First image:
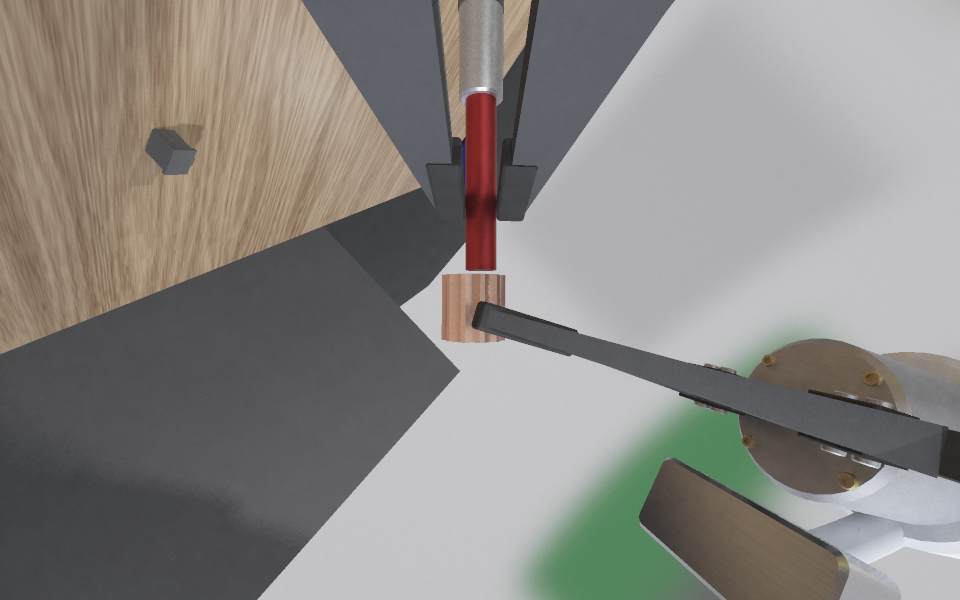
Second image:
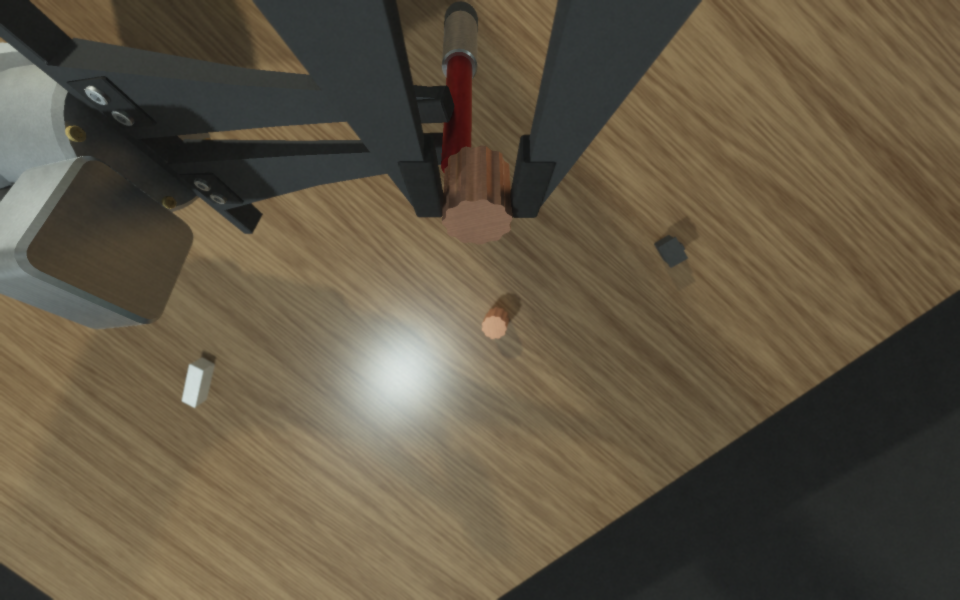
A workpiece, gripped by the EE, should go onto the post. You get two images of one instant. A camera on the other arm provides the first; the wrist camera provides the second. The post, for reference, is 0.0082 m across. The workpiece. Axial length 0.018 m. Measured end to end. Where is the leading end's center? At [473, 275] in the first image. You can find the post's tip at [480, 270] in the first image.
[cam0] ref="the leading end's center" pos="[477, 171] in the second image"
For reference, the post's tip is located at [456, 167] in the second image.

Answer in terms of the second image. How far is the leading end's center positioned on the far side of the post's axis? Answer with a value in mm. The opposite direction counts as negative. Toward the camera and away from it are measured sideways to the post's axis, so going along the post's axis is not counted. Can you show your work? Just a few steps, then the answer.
The second image: leading end at [477, 171], post at [456, 167]
The first image: leading end at [473, 275], post at [480, 270]
Let g be the gap along the axis, d the offset away from the second image's camera, and s the offset to the right in the second image
s ≈ 5.7 mm
In the second image it looks 0.9 mm out along the axis: 0.68 g + 0.73 d - 0.03 s = 0.9
In the first image it looks 1.4 mm out along the axis: 1.0 g - 0.02 d + 0.06 s = 1.4
Solving: g = 1.1 mm, d = 0.5 mm
=> 0.5
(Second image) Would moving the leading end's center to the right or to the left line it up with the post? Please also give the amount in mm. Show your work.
Leading end at [477, 171], post at [456, 167]
Gap along the axis ≈ 1.1 mm
Pushed straight on, it lands at [477, 168]
Its miss has a component of 21.0 px to the right
Scale that way ≈ 3.69 px/mm
Offset = 21.0 / 3.69 = 5.7 mm
=> 5.7 mm left
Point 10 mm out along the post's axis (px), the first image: [480, 308]
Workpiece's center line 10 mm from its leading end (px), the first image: [473, 311]
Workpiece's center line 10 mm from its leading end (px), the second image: [477, 199]
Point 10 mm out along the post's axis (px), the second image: [455, 194]
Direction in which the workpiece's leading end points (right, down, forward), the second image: [-0.01, -0.88, 0.47]
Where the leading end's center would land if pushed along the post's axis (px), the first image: [473, 271]
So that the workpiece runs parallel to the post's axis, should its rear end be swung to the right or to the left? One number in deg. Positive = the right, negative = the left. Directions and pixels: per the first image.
0
